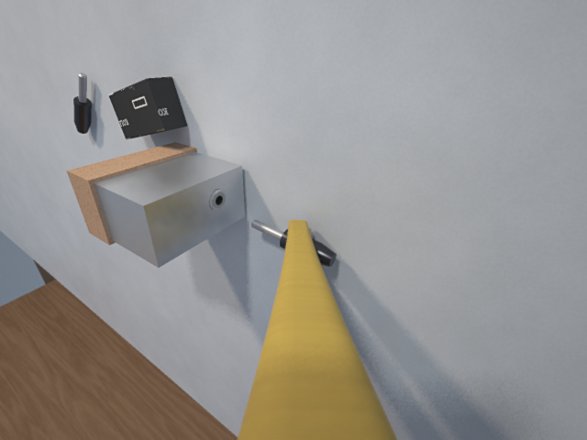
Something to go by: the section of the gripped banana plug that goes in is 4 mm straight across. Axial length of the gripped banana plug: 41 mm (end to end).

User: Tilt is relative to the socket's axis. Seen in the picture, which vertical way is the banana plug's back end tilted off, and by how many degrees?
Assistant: Down, 3°

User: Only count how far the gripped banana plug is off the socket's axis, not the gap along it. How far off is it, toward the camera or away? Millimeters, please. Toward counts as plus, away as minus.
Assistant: -17.6 mm

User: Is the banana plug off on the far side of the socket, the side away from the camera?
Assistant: Yes

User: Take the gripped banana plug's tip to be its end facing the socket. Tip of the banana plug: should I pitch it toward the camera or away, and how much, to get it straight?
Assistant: Away, 2°

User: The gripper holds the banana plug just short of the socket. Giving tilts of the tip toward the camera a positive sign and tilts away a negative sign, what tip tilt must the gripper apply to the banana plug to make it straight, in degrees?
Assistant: -2°

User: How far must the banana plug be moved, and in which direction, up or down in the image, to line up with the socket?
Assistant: 3.9 mm up

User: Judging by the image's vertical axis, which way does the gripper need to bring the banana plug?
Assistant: Up
